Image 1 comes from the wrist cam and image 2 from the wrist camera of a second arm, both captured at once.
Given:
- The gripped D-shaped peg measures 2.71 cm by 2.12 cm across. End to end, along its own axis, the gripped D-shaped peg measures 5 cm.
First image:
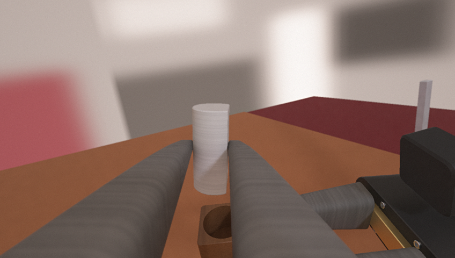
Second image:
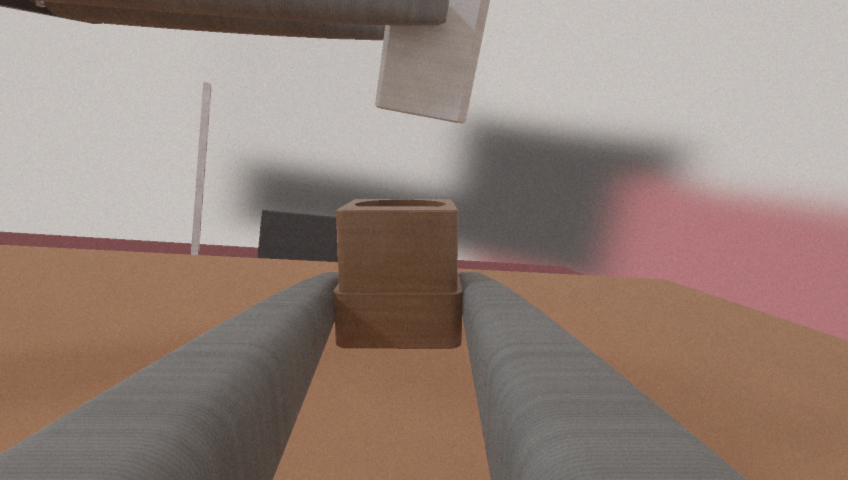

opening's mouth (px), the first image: (223, 220)
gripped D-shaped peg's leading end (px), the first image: (215, 184)
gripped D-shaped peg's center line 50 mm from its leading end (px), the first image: (215, 107)
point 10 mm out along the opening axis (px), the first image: (221, 209)
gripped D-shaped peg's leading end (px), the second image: (420, 114)
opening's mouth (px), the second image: (400, 203)
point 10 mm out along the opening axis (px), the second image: (400, 170)
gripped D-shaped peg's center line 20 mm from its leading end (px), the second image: (432, 41)
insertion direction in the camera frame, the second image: [0.00, 0.98, 0.18]
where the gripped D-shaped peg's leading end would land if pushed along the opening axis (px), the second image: (420, 203)
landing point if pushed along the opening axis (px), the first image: (220, 214)

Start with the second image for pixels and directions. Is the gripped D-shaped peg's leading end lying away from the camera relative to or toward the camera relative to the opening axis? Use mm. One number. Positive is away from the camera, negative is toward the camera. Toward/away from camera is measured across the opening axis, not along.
1.9

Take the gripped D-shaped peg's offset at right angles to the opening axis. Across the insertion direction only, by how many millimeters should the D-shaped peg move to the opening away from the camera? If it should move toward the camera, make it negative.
-1.9 mm

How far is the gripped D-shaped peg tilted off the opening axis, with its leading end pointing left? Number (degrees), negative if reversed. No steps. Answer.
9.7

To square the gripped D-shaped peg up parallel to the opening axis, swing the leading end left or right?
right

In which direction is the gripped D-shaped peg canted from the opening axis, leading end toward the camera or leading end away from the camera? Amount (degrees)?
away, 8.6°

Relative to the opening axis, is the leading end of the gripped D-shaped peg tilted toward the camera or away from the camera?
away

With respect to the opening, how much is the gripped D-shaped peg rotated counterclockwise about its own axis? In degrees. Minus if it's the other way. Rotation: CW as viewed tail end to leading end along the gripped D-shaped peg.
-3.6
